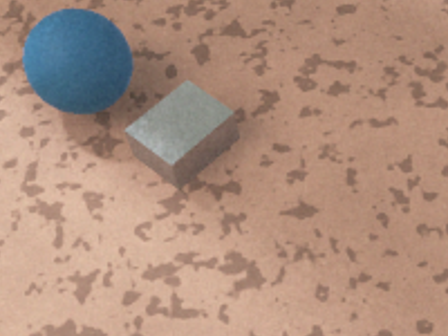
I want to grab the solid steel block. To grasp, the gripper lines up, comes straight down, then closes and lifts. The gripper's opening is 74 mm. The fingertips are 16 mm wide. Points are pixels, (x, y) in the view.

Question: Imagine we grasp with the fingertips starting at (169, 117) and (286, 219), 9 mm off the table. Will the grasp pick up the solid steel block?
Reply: No.
